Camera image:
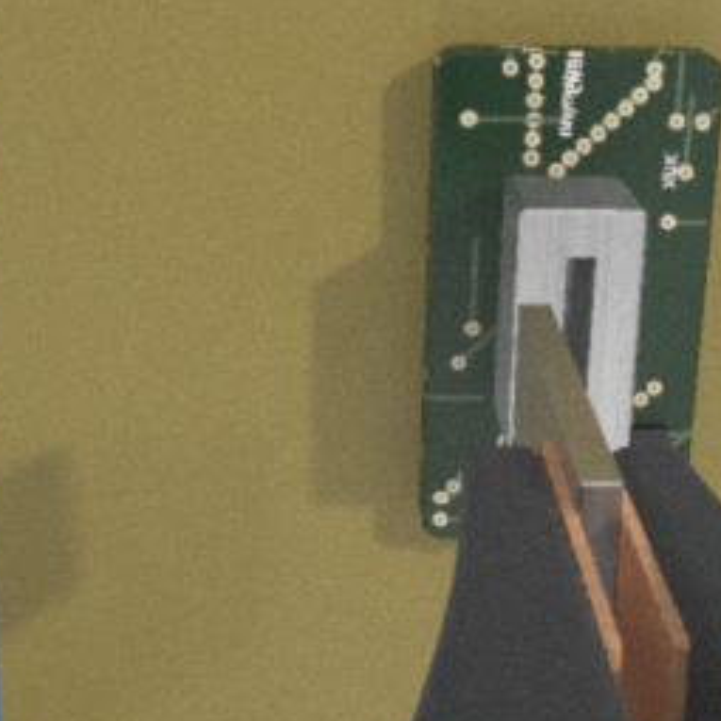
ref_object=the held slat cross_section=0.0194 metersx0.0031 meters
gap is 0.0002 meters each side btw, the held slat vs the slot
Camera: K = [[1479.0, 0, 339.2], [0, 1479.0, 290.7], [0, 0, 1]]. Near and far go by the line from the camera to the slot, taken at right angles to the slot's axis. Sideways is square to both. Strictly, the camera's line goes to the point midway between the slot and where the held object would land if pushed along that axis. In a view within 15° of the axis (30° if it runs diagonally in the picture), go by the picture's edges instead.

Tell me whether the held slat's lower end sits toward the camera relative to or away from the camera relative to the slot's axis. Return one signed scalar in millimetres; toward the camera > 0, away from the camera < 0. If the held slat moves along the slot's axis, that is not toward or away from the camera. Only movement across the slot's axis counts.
6.9
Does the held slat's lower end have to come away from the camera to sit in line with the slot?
yes
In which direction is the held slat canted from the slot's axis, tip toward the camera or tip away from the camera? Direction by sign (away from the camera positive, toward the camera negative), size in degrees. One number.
-0.8
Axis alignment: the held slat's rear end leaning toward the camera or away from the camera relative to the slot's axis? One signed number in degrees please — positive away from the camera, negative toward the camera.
0.8
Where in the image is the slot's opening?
(576, 340)
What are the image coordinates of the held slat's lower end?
(529, 398)
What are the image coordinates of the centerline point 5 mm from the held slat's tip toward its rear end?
(536, 419)
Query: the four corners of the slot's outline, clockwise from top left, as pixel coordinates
(566, 257), (596, 257), (585, 419), (556, 419)
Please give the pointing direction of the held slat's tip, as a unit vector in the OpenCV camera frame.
[0.00, -0.32, 0.95]
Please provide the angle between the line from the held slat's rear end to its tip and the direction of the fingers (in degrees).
0.8
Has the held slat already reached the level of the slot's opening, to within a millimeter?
no
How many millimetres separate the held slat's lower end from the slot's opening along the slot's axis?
27.1 mm
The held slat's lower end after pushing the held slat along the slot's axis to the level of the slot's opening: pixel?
(500, 308)
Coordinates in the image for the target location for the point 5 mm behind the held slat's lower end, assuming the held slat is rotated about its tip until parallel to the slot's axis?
(536, 418)
